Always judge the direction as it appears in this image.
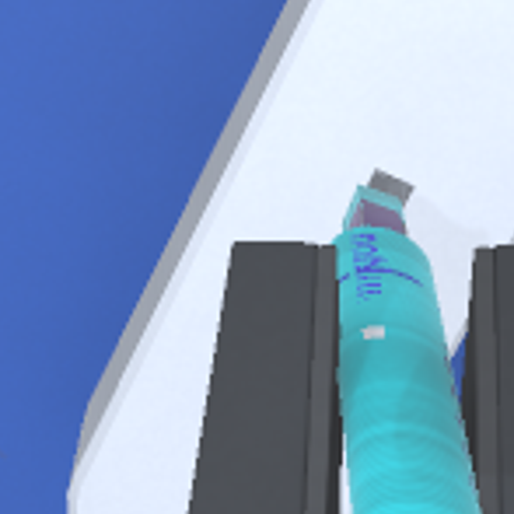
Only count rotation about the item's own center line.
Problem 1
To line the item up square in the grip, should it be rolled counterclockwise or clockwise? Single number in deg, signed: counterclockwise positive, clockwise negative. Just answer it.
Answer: 22
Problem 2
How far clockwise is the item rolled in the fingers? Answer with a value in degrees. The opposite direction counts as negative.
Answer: 22
